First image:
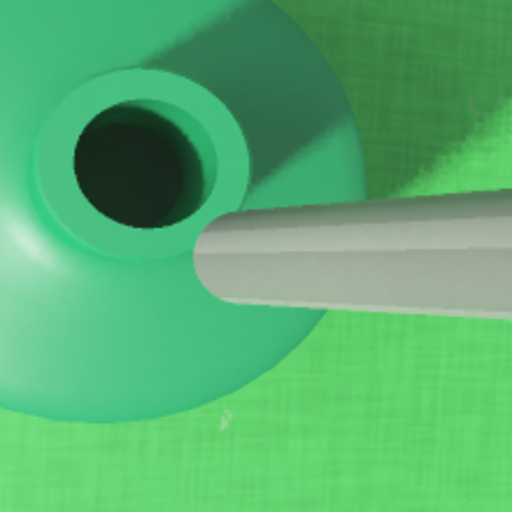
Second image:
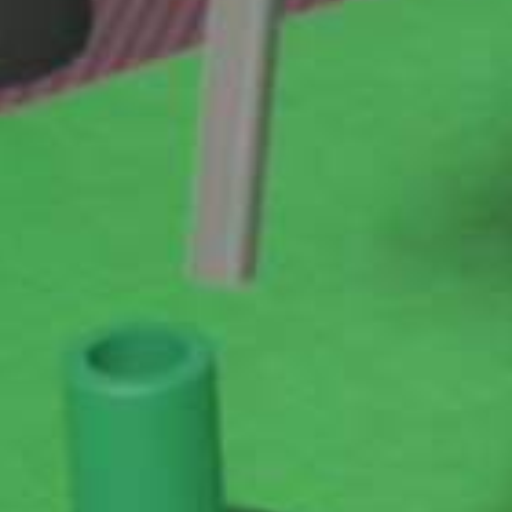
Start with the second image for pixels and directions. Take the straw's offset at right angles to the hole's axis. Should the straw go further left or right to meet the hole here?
left

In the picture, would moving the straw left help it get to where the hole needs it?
Yes

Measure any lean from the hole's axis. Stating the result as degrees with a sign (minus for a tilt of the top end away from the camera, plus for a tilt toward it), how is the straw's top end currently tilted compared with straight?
-7°

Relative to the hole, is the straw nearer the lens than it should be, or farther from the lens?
Nearer

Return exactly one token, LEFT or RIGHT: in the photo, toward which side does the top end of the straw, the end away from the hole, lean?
RIGHT

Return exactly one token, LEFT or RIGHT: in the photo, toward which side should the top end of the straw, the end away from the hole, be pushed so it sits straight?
LEFT

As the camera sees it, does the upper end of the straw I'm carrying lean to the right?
Yes
